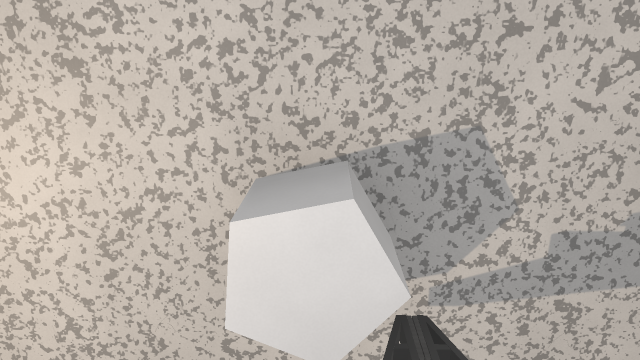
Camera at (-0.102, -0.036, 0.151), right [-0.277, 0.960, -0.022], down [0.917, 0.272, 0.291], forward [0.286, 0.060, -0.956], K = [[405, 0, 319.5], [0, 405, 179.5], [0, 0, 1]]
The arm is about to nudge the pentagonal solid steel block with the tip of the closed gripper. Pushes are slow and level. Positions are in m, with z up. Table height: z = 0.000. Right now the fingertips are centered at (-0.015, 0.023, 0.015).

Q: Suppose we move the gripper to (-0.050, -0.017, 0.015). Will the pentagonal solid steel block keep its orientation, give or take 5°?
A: No.
